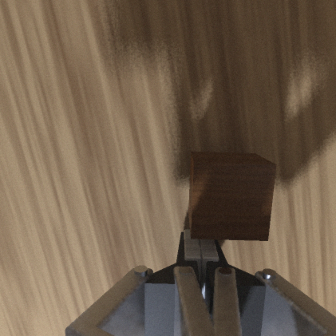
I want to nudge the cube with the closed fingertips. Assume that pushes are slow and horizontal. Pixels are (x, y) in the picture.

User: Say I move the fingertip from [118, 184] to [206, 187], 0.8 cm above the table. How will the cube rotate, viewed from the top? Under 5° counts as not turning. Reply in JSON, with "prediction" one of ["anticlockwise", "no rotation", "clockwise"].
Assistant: {"prediction": "no rotation"}
